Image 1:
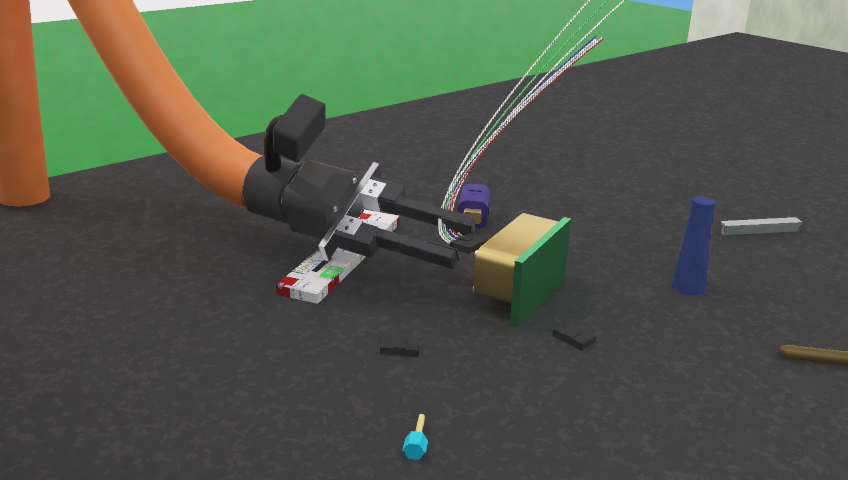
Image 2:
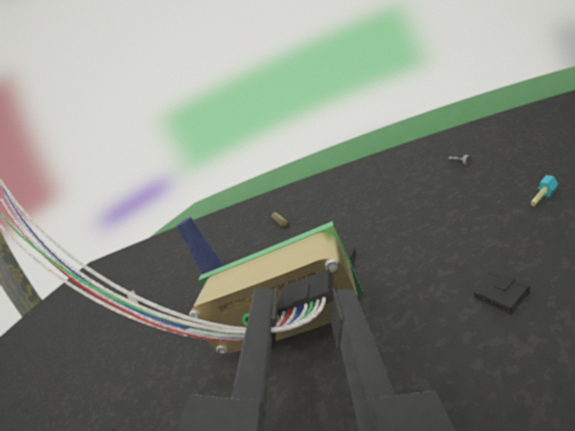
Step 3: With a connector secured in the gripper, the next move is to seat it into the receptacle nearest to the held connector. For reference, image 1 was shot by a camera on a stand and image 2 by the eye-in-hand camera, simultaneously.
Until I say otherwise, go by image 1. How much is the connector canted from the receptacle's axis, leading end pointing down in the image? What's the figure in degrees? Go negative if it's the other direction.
+1
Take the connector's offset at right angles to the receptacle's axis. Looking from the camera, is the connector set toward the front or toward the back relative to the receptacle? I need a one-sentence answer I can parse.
It is set toward the front.
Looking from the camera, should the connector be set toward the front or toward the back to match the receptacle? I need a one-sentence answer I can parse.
It should be set toward the back.
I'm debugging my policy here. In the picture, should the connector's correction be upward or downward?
Upward
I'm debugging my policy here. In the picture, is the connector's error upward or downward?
Downward
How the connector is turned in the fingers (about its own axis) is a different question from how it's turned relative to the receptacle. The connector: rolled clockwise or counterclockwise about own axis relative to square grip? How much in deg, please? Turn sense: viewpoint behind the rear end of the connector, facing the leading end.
Counterclockwise, 32 degrees
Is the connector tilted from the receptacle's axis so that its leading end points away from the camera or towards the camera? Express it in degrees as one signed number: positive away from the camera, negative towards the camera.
-7
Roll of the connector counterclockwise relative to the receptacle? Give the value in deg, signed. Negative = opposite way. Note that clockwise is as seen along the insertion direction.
+4
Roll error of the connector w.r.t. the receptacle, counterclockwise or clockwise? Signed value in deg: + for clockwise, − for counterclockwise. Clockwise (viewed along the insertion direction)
-4
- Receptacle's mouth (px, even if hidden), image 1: (491, 247)
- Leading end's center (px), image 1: (478, 246)
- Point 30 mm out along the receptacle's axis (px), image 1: (458, 238)
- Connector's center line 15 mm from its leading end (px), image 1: (463, 241)
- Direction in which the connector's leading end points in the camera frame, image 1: [0.80, 0.24, -0.56]
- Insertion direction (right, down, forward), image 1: [0.86, 0.23, -0.45]
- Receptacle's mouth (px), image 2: (293, 284)
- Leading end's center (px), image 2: (307, 281)
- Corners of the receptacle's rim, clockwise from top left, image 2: (268, 288), (314, 271), (319, 279), (273, 296)
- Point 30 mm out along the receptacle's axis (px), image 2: (291, 319)
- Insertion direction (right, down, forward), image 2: [0.05, -0.34, 0.94]
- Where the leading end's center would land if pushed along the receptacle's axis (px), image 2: (307, 275)
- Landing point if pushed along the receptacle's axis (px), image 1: (486, 248)
